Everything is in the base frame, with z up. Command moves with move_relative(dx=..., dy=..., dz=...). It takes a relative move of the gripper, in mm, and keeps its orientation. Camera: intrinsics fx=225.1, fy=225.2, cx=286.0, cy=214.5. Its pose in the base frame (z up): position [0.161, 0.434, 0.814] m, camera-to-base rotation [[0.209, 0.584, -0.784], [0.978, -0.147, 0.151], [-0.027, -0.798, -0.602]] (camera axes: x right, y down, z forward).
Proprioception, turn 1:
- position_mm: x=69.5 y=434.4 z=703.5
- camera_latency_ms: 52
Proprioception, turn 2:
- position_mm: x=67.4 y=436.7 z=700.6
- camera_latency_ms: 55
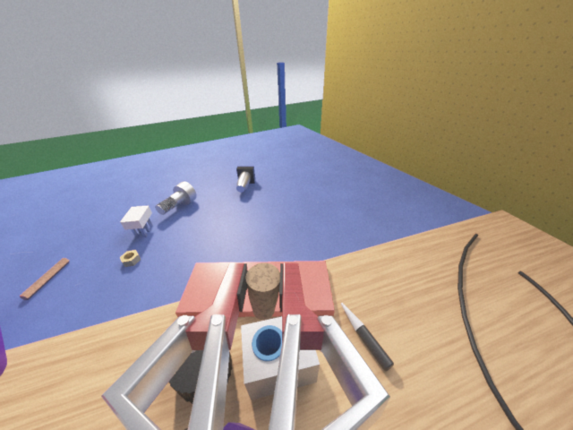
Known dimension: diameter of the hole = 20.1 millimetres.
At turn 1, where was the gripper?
x=69.5 y=434.4 z=703.5

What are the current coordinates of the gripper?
x=67.4 y=436.7 z=700.6
